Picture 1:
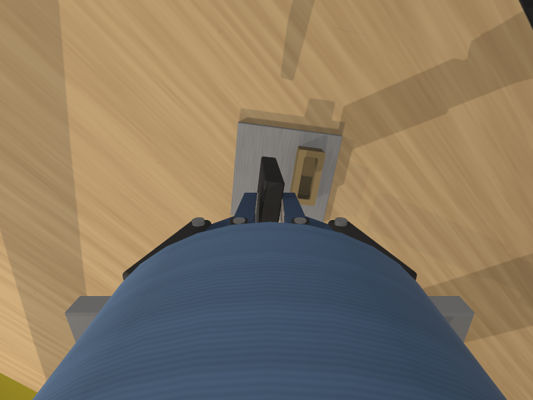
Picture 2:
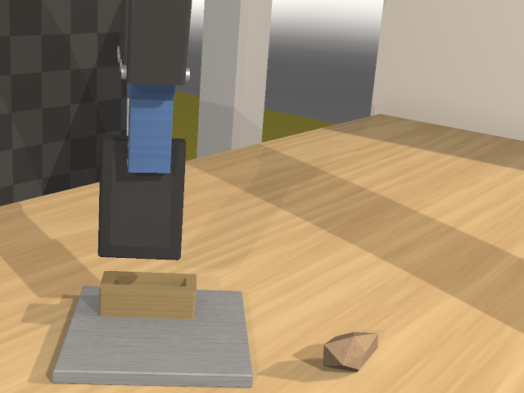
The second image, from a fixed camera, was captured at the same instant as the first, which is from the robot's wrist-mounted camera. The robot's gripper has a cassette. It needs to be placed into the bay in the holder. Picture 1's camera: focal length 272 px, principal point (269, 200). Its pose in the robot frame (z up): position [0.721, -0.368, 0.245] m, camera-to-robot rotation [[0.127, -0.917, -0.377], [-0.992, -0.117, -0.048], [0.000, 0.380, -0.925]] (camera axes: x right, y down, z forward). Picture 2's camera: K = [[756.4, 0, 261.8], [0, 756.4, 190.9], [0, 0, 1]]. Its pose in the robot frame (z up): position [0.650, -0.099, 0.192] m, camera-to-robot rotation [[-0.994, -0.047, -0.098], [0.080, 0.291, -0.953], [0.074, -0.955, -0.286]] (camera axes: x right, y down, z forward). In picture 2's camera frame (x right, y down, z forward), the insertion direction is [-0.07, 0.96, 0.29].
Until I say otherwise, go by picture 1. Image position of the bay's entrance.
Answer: (307, 178)
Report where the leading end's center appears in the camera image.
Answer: (265, 181)
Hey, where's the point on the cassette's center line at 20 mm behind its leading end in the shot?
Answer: (267, 192)
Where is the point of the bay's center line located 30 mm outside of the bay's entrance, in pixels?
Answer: (313, 193)
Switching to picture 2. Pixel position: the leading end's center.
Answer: (140, 255)
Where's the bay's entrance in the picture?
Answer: (149, 280)
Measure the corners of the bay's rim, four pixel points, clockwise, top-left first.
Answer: (113, 275), (186, 277), (186, 286), (110, 284)
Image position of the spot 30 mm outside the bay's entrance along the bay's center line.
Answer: (151, 215)
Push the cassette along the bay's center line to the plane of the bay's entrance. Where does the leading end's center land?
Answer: (138, 311)
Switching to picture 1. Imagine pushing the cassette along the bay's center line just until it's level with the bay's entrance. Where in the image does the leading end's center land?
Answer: (266, 170)
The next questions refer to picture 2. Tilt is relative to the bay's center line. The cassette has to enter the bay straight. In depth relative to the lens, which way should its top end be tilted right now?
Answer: Toward the lens
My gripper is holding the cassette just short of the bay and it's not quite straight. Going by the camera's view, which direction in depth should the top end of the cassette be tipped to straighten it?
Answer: Toward the camera
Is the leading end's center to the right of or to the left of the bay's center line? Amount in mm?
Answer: left, 4 mm
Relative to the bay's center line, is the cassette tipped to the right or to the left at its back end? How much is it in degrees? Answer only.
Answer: right, 0.3°
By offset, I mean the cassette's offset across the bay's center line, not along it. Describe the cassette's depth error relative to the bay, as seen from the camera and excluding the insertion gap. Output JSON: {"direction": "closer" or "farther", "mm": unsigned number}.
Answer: {"direction": "closer", "mm": 30}
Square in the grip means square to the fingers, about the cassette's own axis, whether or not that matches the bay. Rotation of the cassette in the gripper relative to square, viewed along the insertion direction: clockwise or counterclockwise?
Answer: Clockwise
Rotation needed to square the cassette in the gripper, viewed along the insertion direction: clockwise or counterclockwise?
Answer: Counterclockwise
